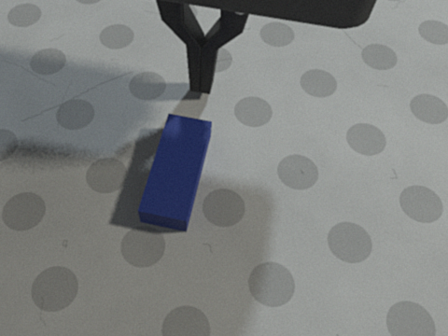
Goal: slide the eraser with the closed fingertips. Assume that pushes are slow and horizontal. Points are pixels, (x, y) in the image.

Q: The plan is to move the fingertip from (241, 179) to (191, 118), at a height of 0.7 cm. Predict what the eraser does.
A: It slides, and turns counterclockwise by about 25° (seen from above).
